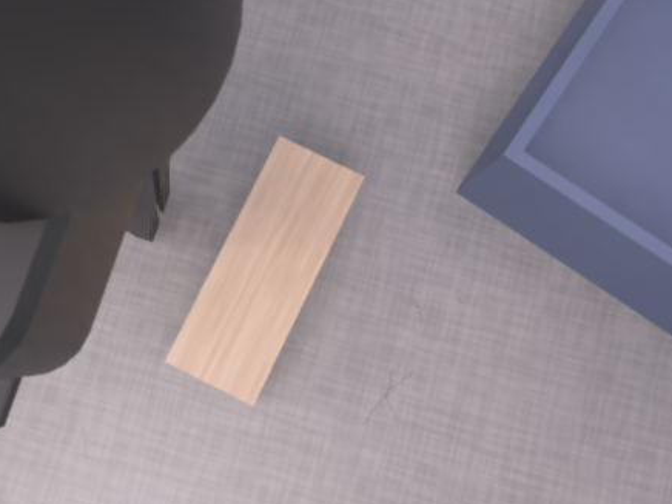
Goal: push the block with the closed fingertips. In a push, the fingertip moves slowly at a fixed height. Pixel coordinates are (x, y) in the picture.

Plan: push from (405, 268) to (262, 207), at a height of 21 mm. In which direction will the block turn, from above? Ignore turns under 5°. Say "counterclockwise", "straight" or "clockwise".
counterclockwise
